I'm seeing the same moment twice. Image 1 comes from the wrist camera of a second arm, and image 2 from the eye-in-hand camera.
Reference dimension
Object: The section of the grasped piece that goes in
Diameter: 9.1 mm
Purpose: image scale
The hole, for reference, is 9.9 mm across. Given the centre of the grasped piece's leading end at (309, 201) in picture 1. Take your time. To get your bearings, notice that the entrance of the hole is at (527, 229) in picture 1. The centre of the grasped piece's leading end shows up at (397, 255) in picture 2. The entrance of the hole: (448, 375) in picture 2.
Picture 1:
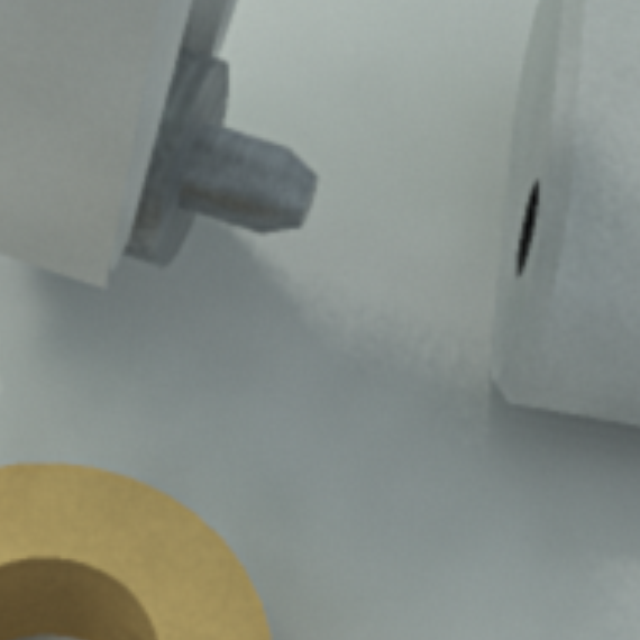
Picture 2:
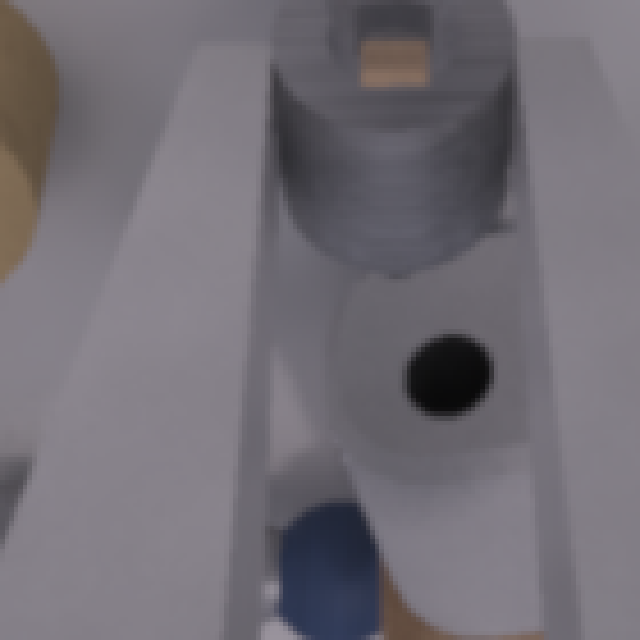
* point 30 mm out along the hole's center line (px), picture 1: (235, 178)
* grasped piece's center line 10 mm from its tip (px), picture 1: (216, 172)
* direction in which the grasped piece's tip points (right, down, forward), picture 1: [0.94, 0.32, -0.10]
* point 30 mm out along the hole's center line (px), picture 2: (395, 206)
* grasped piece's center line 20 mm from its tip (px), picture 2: (395, 122)
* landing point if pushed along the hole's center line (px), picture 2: (436, 376)
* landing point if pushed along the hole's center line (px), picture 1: (526, 239)
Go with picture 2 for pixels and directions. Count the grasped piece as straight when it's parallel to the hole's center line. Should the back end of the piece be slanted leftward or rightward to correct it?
It should be slanted leftward.
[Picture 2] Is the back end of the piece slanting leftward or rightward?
It slants rightward.
